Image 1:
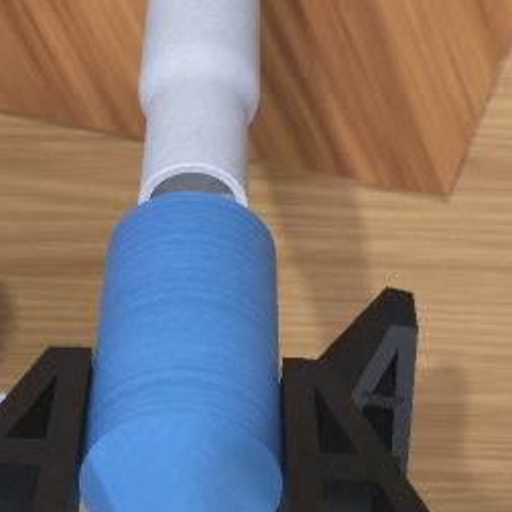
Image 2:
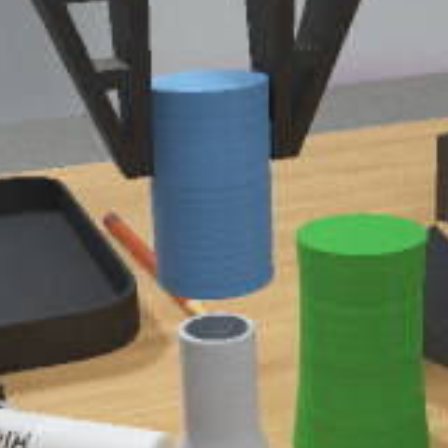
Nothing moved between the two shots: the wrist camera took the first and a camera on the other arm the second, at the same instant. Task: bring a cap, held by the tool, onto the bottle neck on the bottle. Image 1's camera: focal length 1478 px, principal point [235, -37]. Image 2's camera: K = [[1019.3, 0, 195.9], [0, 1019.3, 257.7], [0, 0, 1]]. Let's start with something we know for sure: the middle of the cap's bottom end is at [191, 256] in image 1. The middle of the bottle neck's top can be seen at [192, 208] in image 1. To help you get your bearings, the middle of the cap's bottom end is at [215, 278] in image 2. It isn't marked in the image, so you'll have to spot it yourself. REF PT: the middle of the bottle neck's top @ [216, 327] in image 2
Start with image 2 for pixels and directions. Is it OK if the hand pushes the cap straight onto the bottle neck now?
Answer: Yes. It's lined up and straight, so slide it straight on.
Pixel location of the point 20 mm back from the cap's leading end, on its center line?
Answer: [208, 151]
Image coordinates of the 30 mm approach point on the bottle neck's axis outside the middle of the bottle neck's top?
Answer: [206, 139]
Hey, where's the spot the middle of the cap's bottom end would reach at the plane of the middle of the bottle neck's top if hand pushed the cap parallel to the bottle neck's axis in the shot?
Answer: [217, 326]
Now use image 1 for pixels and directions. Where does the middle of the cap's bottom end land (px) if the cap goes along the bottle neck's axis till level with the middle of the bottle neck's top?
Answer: [194, 207]
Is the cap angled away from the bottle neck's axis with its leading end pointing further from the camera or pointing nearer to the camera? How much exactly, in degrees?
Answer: 0.3° further
